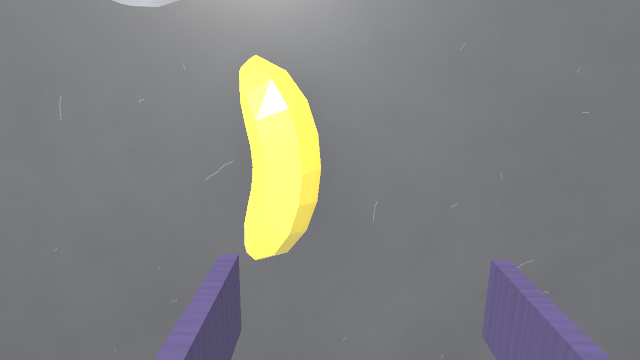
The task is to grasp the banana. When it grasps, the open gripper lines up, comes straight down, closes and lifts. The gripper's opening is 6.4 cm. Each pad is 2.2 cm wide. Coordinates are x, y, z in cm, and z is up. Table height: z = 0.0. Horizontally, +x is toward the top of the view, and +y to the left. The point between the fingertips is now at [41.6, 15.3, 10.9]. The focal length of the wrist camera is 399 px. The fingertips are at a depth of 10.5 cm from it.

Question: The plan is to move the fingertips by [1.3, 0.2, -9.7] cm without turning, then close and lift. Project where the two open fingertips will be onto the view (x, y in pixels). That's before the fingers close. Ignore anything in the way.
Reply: [276, 166] and [407, 169]

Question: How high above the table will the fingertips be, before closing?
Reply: 1.2 cm

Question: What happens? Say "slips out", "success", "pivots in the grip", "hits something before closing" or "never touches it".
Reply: hits something before closing

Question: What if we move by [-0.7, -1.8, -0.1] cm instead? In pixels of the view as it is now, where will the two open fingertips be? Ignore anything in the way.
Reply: [310, 313] and [549, 319]
